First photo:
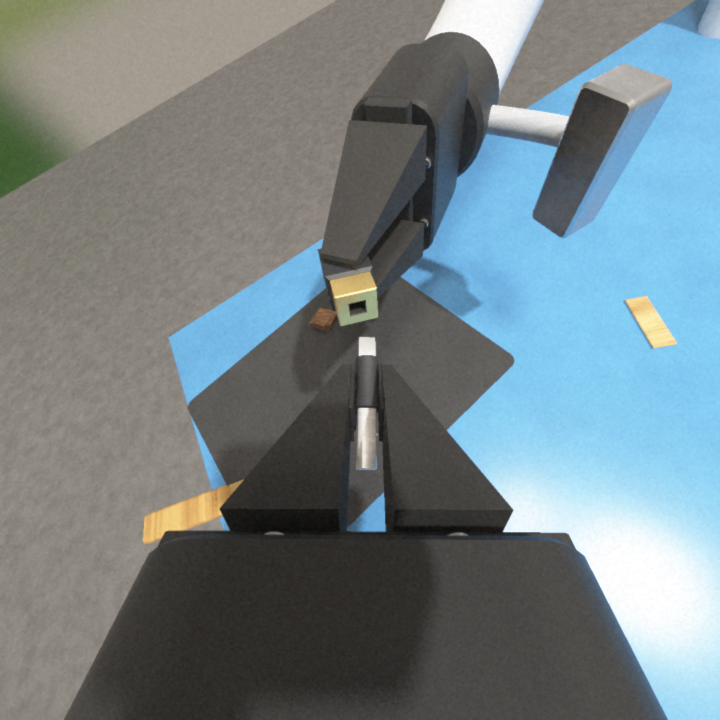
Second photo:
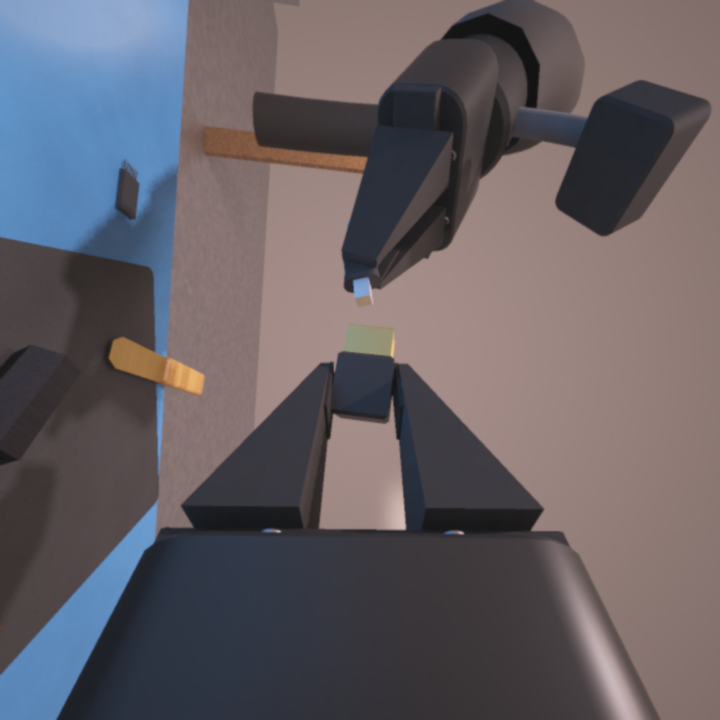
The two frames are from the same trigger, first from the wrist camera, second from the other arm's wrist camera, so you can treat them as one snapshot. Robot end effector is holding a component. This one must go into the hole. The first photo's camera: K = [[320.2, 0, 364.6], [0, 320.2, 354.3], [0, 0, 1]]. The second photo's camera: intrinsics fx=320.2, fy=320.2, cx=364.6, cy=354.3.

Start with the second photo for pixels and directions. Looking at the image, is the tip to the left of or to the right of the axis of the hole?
left
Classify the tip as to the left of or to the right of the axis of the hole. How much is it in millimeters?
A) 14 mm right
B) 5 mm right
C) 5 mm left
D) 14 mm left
C
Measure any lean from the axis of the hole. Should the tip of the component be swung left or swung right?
It should be swung left.
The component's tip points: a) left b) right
b
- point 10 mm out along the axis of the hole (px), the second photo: x=375, y=310
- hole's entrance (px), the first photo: x=357, y=308
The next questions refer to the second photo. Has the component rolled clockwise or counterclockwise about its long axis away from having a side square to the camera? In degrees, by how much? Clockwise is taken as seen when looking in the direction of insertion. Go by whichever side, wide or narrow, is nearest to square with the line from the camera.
Hard to tell from this view: somewhere between 21.0 degrees clockwise and 10.0 degrees counterclockwise. A closer look or another angle would help.
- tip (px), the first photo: x=366, y=340
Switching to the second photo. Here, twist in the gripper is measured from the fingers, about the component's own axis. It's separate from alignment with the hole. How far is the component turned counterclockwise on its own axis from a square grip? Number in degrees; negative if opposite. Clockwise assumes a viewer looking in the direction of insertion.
-4.3
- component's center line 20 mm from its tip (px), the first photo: x=366, y=388
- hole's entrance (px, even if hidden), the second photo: x=372, y=333
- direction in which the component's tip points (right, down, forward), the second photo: [0.08, 0.84, -0.53]
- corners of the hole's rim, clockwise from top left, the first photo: x=349, y=304, x=364, y=300, x=366, y=312, x=350, y=315
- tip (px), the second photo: x=364, y=301
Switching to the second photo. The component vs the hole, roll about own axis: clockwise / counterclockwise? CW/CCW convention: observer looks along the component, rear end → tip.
clockwise
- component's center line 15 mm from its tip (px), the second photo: x=361, y=275
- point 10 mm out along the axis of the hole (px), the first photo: x=363, y=325
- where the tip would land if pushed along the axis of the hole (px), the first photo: x=358, y=317
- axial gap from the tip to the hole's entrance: 14 mm
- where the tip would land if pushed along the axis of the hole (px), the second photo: x=359, y=332
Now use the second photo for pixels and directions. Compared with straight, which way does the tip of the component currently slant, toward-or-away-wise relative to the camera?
Toward the camera
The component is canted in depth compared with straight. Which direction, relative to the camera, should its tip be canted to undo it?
Away from the camera
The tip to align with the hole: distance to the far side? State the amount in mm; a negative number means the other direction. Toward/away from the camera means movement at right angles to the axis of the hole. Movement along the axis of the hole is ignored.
-1
